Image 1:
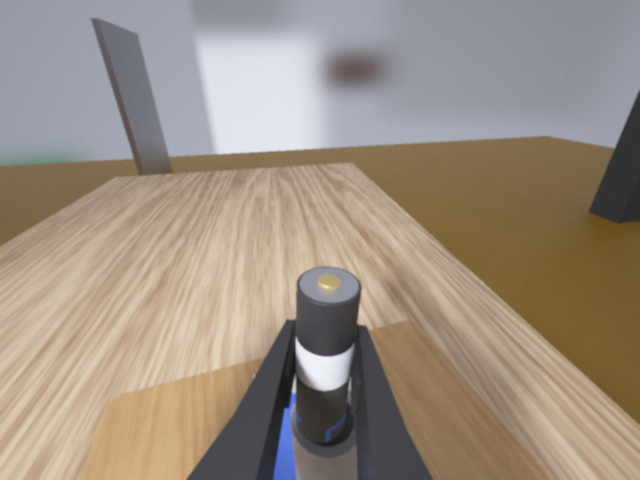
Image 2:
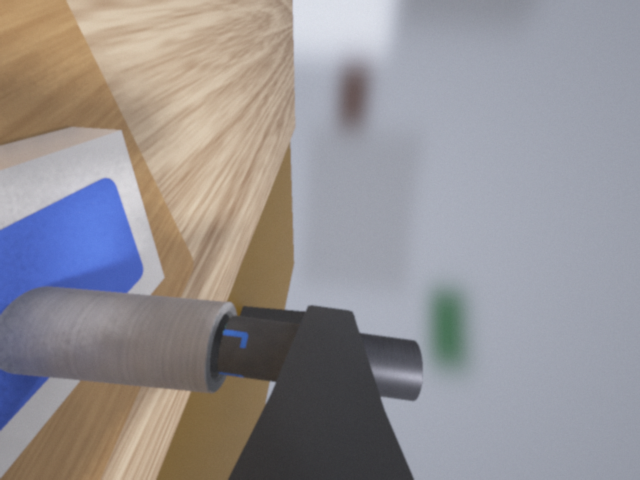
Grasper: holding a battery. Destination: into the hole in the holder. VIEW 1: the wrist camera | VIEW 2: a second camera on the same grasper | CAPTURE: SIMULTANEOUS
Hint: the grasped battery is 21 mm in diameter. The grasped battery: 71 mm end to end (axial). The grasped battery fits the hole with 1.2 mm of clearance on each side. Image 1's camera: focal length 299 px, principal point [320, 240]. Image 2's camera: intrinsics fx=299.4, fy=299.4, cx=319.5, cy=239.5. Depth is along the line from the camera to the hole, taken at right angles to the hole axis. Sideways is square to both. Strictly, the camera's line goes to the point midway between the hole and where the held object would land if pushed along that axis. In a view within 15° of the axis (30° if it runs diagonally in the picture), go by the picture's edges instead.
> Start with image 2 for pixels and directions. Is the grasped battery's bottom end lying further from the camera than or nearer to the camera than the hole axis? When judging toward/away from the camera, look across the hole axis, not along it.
nearer
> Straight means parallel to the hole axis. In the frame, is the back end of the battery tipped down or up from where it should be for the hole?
down
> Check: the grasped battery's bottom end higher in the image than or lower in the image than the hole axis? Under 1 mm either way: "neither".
neither
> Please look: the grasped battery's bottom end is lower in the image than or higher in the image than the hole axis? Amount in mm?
higher, 1 mm
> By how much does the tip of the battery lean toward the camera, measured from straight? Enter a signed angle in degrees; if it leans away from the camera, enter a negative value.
3.0°
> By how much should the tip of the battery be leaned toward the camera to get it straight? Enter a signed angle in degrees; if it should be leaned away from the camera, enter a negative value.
-3.0°
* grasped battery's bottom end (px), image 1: [319, 417]
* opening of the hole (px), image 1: [327, 416]
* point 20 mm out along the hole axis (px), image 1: [327, 385]
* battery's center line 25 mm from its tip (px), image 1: [322, 377]
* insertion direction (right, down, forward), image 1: [0.02, 0.89, 0.46]
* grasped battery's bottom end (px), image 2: [227, 343]
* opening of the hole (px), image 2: [223, 345]
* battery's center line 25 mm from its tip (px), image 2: [293, 353]
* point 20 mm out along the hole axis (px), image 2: [275, 350]
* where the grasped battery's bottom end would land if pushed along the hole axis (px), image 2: [221, 343]
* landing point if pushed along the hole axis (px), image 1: [320, 420]
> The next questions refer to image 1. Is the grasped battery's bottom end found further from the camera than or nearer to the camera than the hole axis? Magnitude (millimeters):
nearer, 2 mm
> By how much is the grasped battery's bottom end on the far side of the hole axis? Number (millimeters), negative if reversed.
-2
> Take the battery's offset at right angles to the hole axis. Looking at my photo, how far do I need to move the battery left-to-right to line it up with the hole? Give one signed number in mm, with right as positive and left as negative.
+3 mm
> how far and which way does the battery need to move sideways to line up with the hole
3 mm right
